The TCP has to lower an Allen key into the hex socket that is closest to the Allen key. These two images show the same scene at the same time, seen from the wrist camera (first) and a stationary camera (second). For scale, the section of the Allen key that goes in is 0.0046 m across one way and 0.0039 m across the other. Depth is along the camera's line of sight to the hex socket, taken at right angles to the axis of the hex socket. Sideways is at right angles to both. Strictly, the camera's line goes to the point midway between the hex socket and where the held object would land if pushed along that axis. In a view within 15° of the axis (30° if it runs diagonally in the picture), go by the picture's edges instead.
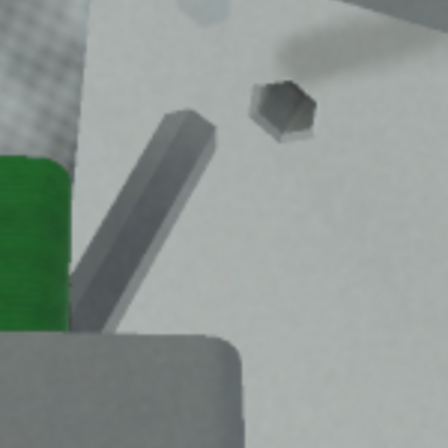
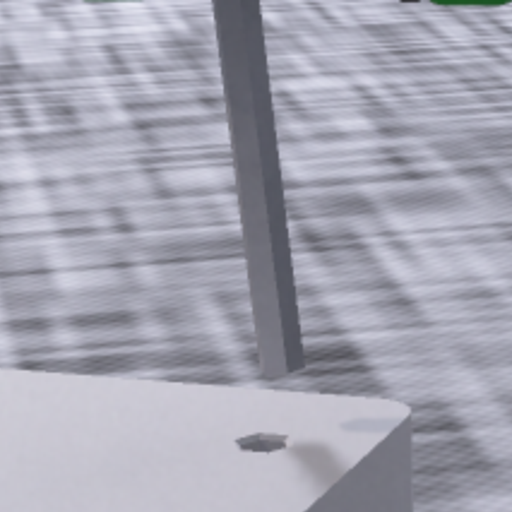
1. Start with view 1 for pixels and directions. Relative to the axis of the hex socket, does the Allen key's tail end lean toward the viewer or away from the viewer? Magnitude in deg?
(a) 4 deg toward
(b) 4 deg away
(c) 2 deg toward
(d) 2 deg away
b
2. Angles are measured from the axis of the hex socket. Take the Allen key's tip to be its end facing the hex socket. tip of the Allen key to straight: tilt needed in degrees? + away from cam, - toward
+4°
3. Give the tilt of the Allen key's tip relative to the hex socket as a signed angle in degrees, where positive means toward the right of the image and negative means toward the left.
-3°
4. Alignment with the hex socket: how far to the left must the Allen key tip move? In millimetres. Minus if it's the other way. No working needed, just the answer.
-5
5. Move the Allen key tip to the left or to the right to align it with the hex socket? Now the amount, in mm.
right, 5 mm
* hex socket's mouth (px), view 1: (284, 110)
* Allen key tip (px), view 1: (191, 129)
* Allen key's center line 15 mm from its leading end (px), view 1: (114, 265)
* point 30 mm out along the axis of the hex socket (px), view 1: (126, 362)
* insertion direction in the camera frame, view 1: [0.42, -0.63, 0.66]
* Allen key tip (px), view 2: (282, 370)
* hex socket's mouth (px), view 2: (263, 442)
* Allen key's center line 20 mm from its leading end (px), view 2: (256, 164)
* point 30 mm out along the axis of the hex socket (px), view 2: (250, 126)
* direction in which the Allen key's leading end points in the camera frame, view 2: [0.12, 0.92, 0.37]
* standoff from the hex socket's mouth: 6 mm
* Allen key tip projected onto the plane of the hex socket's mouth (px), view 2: (285, 426)
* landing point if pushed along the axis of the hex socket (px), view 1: (219, 88)
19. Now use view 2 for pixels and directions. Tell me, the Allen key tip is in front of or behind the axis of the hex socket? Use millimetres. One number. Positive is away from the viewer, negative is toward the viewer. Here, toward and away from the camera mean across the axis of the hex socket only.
5
